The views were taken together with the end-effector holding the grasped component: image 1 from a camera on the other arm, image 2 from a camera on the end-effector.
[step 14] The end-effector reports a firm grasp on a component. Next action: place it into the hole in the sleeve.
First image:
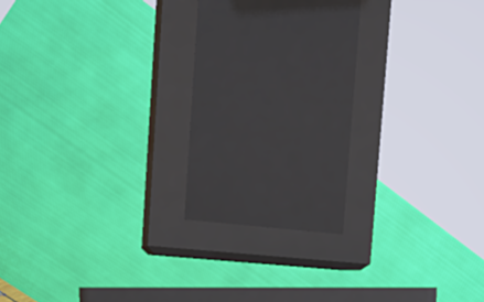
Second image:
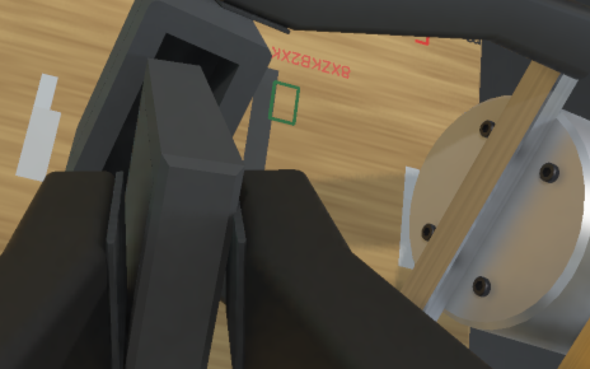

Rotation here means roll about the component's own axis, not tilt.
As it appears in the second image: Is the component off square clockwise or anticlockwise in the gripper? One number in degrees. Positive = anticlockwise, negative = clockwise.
-10
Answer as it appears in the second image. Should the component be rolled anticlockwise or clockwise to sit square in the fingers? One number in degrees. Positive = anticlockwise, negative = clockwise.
10
